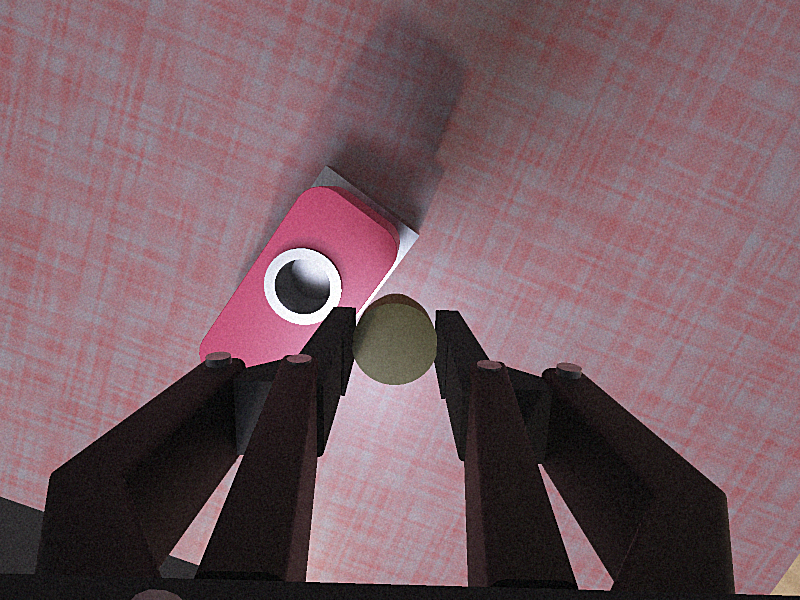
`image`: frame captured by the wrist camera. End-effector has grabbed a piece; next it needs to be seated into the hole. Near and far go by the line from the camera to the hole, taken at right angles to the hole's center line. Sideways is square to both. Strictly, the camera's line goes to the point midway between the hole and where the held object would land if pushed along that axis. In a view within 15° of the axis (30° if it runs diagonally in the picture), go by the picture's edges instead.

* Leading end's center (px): (395, 319)
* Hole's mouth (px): (302, 287)
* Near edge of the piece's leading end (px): (409, 297)
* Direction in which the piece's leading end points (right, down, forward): [0.00, -0.24, 0.97]
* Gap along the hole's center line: 35.3 mm
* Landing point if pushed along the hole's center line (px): (399, 295)
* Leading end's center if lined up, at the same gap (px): (277, 309)

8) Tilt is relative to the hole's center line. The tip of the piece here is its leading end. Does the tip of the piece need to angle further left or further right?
Further right

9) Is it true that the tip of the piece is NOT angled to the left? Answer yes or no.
no
